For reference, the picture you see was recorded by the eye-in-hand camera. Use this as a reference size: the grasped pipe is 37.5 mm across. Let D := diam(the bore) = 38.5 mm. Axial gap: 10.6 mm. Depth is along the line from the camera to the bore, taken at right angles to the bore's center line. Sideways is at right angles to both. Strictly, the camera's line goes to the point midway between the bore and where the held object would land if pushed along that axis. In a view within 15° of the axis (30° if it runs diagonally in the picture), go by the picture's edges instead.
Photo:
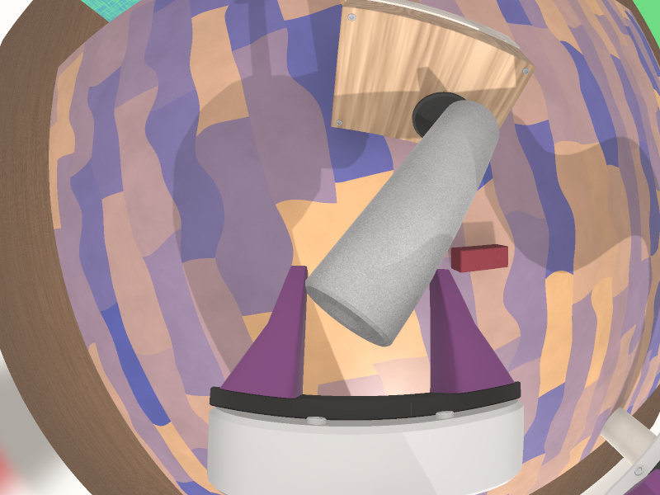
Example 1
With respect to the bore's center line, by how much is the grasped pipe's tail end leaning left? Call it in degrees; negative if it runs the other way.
24
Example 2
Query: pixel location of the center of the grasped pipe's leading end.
[470, 127]
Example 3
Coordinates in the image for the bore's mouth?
[444, 121]
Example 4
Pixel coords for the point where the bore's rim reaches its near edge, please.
[435, 97]
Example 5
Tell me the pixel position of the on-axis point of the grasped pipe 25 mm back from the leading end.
[458, 147]
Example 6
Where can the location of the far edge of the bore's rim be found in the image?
[451, 142]
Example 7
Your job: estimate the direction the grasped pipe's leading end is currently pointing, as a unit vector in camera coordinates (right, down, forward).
[0.60, -0.73, 0.33]
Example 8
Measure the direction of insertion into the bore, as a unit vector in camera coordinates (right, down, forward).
[0.15, -0.89, 0.44]
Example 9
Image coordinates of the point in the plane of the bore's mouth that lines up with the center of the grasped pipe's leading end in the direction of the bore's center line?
[467, 118]
